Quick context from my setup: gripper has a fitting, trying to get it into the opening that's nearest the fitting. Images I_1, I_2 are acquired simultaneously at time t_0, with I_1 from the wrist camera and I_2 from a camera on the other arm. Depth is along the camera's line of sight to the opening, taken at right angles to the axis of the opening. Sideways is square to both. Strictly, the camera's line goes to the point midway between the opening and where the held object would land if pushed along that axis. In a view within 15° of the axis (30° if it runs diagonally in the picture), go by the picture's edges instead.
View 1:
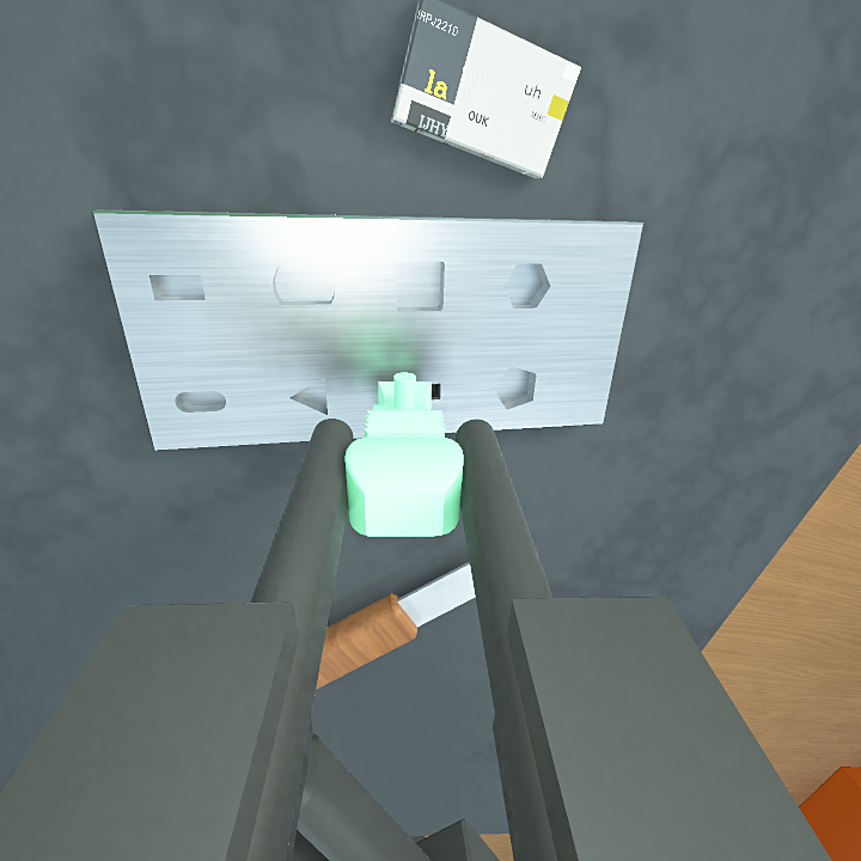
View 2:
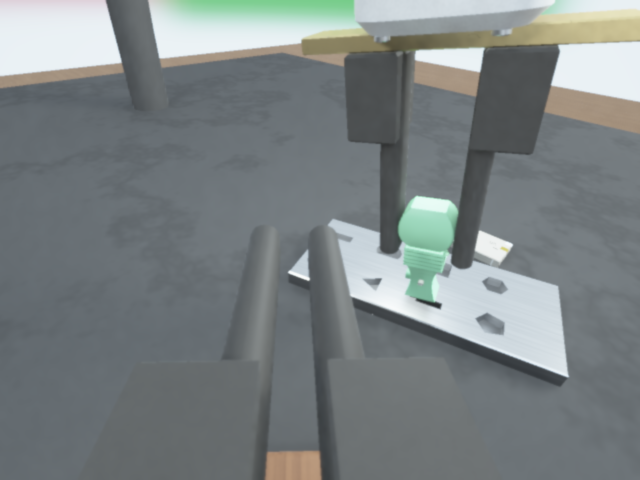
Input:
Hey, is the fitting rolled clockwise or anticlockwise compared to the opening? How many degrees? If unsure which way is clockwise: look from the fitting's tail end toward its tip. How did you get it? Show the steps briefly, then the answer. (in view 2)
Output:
Across its tip, its midline runs from [410, 295] to [431, 300]
Matched to the opening, that would run from [410, 295] to [431, 300]
So it's rolled about 0°
So: 0°
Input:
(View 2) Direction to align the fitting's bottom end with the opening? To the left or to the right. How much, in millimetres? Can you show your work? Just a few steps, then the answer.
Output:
Tip at [421, 297], opening at [428, 302]
Gap along the axis ≈ 1.2 mm
Pushed straight in, it lands at [420, 299]
Its miss has a component of 8.8 px to the left
Scale that way ≈ 1.96 px/mm
Offset = 8.8 / 1.96 = 4.5 mm
So: right, 4.5 mm
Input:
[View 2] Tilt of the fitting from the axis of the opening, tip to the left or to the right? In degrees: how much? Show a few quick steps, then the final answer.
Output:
Tip at [421, 297]
50 mm back along its center line: [428, 220]
If it were straight, that would be at [444, 221]
The difference has a component of 15.3 px to the left
At about 2.28 px/mm, that's 15.3 / 2.28 = 6.7 mm
Its tail end leans asin(6.7 / 50) = 8° that way, so its tip points to the right
So: right, 8°
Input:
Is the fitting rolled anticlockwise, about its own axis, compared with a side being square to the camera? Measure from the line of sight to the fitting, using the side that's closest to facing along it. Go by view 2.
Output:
no
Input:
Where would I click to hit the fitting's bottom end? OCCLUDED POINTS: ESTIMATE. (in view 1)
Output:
[404, 394]
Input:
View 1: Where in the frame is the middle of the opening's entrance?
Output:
[418, 392]
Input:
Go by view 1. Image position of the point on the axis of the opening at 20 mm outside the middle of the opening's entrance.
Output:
[430, 418]
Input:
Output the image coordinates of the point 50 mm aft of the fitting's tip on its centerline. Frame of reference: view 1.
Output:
[404, 489]
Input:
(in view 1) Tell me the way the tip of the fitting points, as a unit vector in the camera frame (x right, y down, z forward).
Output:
[-0.05, -0.47, 0.88]
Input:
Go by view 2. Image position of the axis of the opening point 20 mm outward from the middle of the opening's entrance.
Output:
[437, 275]
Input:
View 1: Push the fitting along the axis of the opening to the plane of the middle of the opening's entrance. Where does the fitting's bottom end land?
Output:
[404, 392]
